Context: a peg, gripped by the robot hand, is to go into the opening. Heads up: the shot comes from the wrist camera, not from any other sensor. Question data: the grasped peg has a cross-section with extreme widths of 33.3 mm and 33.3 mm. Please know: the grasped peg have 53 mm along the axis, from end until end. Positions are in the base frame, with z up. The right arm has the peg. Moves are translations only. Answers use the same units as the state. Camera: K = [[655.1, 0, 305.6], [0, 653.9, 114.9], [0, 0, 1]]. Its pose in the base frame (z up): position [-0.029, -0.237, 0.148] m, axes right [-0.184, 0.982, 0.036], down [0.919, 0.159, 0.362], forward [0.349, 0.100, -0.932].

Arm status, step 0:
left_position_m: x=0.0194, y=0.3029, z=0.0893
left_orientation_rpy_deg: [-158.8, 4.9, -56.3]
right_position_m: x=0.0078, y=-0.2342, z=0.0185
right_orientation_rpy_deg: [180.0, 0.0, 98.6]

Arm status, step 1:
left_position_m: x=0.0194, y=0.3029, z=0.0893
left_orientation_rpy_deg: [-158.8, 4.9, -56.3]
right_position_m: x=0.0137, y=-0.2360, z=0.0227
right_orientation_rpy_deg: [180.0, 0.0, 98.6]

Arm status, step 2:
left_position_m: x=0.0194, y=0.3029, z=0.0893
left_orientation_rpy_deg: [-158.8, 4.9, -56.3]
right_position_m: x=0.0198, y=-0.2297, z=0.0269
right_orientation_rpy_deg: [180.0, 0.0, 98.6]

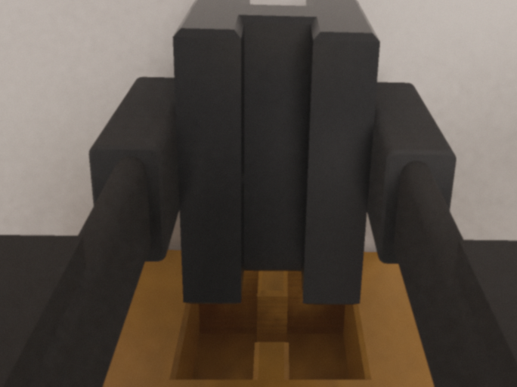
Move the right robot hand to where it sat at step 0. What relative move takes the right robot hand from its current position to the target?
x=-0.0120, y=-0.0045, z=-0.0084

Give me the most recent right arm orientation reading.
[180.0, 0.0, 98.6]

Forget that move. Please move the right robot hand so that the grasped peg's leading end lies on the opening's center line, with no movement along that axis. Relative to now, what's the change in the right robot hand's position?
x=0.0000, y=0.0001, z=-0.0021
